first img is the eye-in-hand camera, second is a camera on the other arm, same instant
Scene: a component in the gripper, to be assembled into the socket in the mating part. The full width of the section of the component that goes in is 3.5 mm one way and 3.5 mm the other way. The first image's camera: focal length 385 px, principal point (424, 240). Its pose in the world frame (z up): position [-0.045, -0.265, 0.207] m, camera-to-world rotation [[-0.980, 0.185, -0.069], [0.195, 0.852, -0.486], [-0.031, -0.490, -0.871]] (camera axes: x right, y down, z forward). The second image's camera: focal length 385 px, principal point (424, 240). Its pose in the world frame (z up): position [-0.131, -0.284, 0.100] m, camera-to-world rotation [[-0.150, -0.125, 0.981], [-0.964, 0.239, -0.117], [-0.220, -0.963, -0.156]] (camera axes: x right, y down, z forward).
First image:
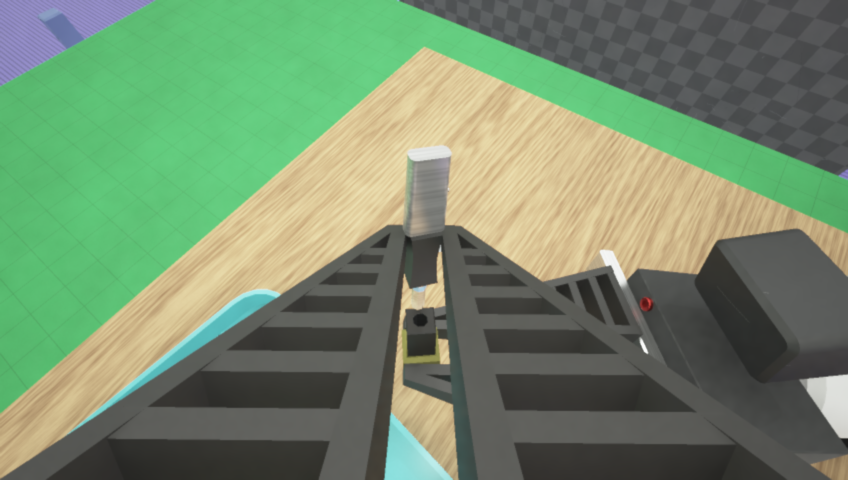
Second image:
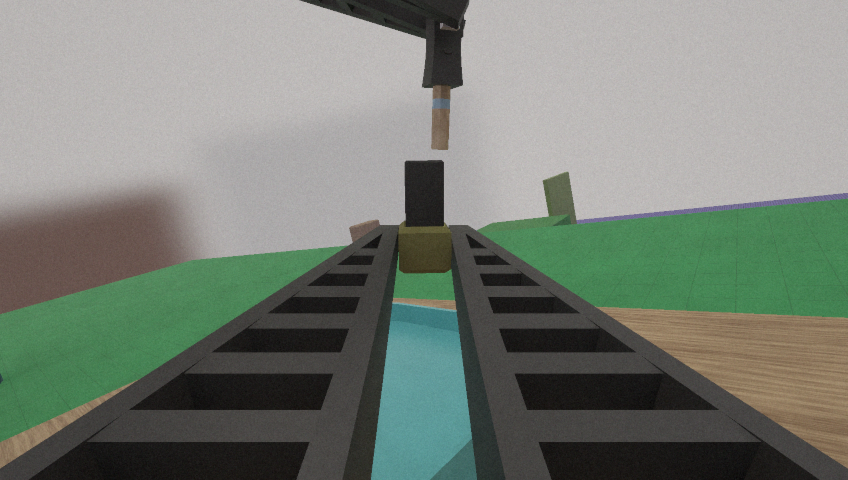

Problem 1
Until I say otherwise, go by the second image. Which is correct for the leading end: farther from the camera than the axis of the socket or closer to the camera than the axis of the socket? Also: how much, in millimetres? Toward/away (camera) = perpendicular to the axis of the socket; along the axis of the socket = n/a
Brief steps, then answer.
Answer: The second image: leading end at (439, 149), socket at (423, 160)
The first image: leading end at (417, 304), socket at (420, 319)
Let g be the gap along the axis, d the offset away from the second image's camera, and s the offset to the right in the second image
s ≈ 3.5 mm
In the second image it looks 2.2 mm out along the axis: 1.0 g = 2.2
In the first image it looks -0.8 mm across the axis (right is positive): -1.0 d - 0.01 s = -0.8
Solving: g = 2.2 mm, d = 0.8 mm
Answer: farther, 0.8 mm

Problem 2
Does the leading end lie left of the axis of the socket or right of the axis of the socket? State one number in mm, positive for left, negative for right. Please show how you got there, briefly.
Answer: Leading end at (439, 149), socket at (423, 160)
Gap along the axis ≈ 2.2 mm
Pushed straight in, it lands at (439, 160)
Its miss has a component of 16.4 px right
Scale that way ≈ 4.62 px/mm
Offset = 16.4 / 4.62 = 3.5 mm
Answer: -3.5

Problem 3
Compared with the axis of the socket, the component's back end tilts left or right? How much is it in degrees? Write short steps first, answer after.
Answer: Leading end at (439, 149)
20 mm back along its center line: (443, 48)
If it were straight, that would be at (439, 49)
The difference has a component of 3.2 px right
At about 4.9 px/mm, that's 3.2 / 4.9 = 0.7 mm
Its back end leans asin(0.7 / 20) = 2° that way, so its leading end points left
Answer: right, 2 degrees

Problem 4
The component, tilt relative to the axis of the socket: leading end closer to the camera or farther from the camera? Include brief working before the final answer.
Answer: If it were straight, the component would be seen about 91° from end-on
It's seen about 88° from end-on
Its back end leans 91 - 88 = 3° closer to the camera, so its leading end points farther from the camera
Answer: farther
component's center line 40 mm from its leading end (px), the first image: (426, 192)
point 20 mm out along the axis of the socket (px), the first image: (420, 276)
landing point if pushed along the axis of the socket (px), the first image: (417, 308)

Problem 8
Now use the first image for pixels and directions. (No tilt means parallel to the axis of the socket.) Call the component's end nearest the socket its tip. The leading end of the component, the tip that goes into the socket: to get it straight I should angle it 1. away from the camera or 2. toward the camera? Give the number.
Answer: 1

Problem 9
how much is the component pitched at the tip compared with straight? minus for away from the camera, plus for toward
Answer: +2°
